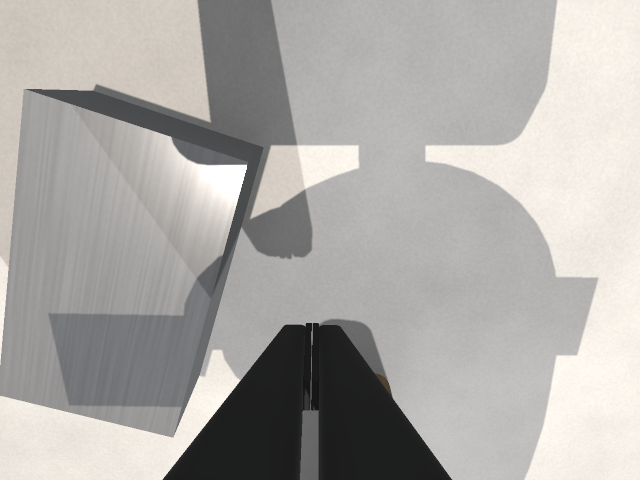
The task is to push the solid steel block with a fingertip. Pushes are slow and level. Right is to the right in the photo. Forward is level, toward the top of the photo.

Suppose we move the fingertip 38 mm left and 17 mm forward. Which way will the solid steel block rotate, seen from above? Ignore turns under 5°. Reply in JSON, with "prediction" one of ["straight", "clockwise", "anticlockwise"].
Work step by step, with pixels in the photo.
The push goes from (312, 336) to (159, 278).
In the photo, it goes mostly left.
The center of mass is at (134, 268).
The push's line passes through the center of mass.
Pushing left, through the center of mass, slides it with almost no turn.
Answer: {"prediction": "straight"}
